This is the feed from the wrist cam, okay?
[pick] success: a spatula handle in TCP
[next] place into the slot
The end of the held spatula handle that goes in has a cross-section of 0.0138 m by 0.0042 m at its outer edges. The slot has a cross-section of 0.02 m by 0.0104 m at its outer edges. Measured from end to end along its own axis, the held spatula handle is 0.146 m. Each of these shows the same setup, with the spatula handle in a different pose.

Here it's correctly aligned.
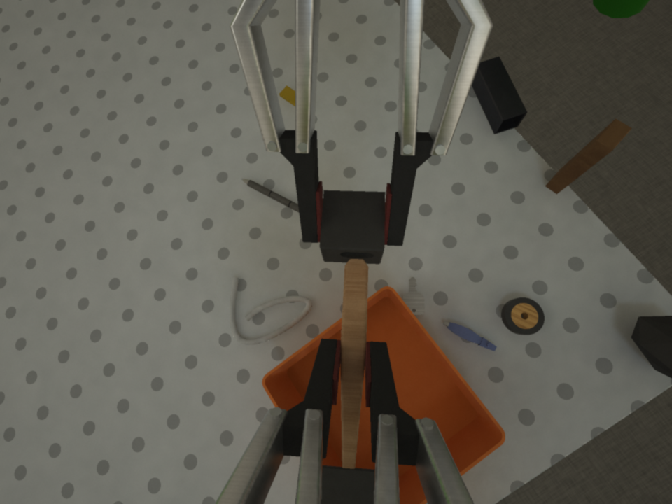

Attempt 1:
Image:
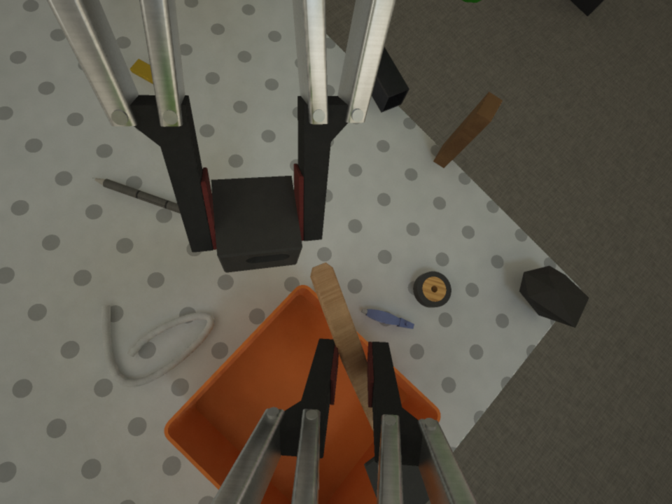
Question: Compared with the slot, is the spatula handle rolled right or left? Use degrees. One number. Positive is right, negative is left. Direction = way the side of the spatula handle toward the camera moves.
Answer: 10
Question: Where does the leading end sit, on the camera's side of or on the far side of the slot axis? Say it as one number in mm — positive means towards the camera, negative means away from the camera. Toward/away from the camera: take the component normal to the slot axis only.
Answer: -21.0
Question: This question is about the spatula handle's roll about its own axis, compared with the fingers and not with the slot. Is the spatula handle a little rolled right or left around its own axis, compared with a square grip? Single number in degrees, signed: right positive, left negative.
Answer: 31
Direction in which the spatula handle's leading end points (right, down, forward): [-0.34, -0.94, -0.04]

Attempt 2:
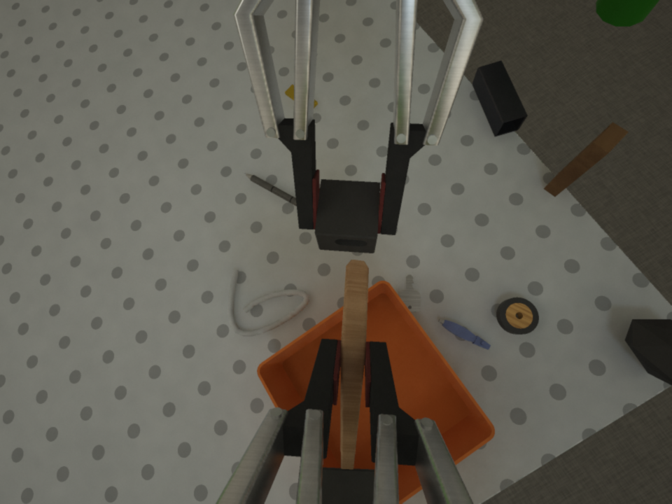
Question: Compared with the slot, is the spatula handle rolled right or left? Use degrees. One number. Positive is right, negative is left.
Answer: 13
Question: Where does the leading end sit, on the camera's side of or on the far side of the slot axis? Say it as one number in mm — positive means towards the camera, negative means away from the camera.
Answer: -0.1
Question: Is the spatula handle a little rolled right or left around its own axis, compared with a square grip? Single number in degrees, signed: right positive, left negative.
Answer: 13
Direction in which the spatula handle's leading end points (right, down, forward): [0.07, -0.93, 0.36]

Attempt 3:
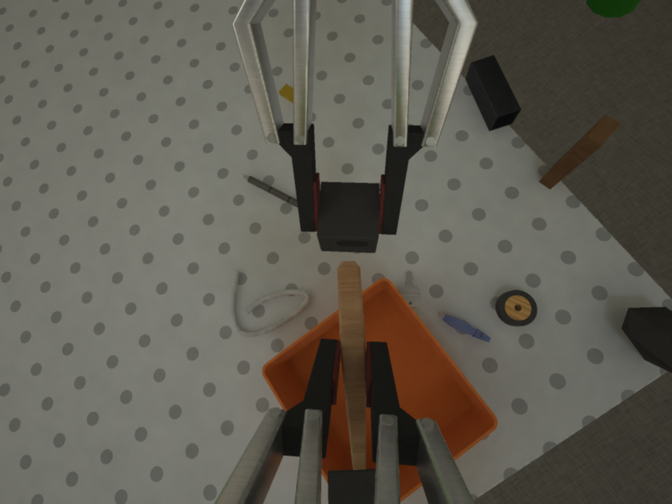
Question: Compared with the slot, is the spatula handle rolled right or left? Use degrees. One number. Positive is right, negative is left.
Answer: 3
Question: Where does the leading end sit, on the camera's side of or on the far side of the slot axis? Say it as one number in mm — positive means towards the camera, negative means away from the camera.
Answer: 0.7
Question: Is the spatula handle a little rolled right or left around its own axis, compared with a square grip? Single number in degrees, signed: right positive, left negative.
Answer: 3
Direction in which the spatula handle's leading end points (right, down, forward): [-0.03, -0.91, 0.41]

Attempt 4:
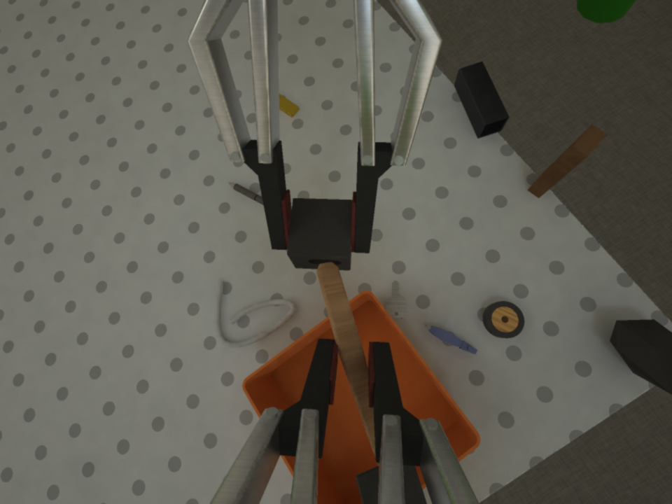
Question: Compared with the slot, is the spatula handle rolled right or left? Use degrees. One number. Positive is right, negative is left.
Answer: 20
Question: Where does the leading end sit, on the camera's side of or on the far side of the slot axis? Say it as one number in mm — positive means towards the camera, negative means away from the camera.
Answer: 2.2
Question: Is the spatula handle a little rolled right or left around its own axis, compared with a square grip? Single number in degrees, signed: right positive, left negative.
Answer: 20
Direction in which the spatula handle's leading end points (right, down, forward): [-0.28, -0.90, 0.33]

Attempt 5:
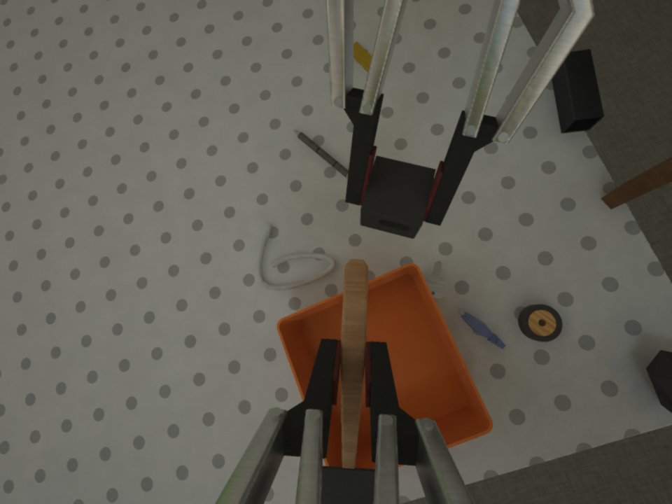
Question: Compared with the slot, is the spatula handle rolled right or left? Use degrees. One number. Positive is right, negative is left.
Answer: 4
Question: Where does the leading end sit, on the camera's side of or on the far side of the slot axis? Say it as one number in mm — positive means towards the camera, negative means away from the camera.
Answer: 2.3
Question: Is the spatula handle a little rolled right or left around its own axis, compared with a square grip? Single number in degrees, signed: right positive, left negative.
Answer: 4
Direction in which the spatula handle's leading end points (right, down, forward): [0.06, -0.95, 0.31]

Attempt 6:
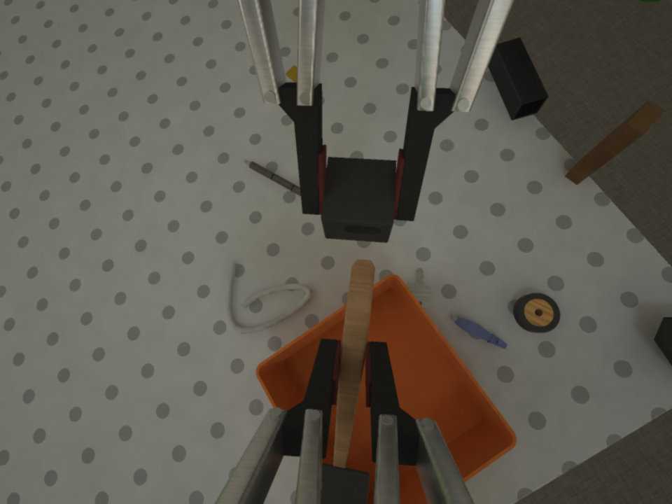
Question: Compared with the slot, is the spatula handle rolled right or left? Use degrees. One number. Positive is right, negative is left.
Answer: -7
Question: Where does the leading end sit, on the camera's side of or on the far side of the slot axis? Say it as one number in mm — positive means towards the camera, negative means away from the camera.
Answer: -23.6
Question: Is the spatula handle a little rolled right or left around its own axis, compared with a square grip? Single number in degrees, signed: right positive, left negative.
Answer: -7
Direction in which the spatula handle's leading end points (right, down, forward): [0.14, -0.94, 0.30]

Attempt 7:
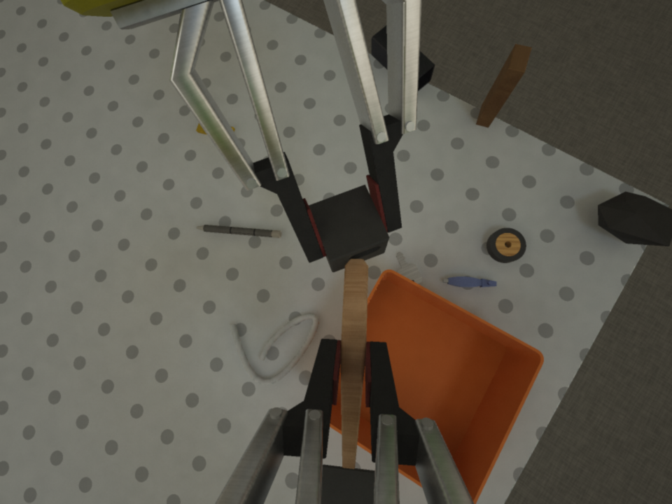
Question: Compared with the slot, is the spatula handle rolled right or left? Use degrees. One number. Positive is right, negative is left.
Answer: -7
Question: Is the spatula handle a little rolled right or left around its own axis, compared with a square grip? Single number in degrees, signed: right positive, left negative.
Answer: -8
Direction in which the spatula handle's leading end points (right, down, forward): [0.06, -0.95, 0.31]
